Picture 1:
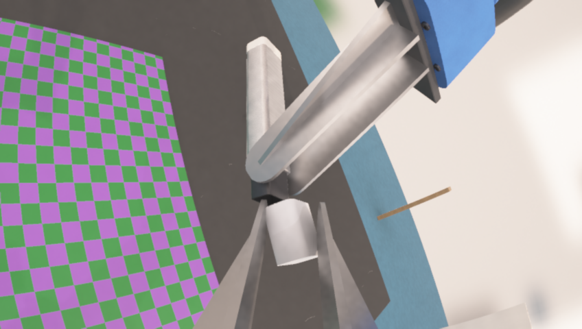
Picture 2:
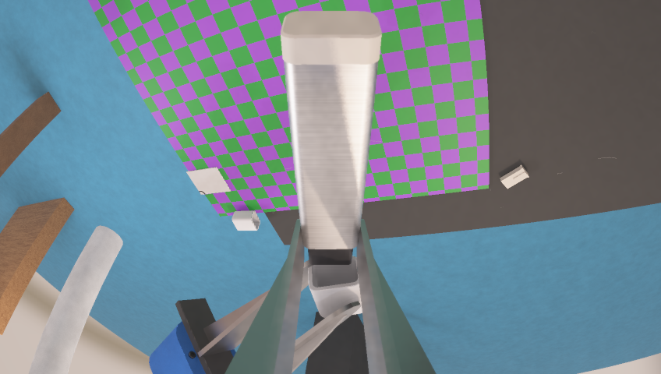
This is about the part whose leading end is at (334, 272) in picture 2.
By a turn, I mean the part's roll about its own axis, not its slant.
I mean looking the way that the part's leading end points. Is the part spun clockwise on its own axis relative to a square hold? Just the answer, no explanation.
no
